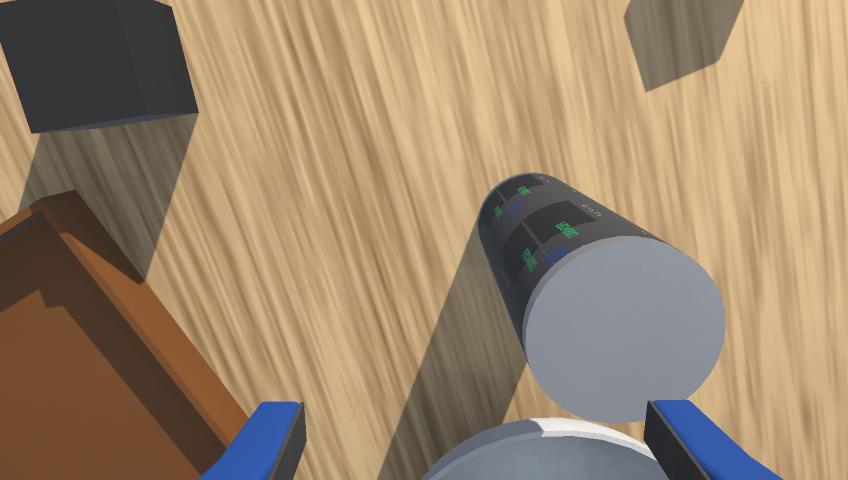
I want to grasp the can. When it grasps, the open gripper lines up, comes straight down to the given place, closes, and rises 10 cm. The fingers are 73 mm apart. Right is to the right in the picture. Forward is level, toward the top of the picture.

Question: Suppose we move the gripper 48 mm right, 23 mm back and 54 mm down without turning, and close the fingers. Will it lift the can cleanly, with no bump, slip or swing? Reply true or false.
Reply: false

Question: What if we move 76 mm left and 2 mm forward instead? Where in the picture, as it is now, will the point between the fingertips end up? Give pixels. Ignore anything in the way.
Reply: [119, 410]
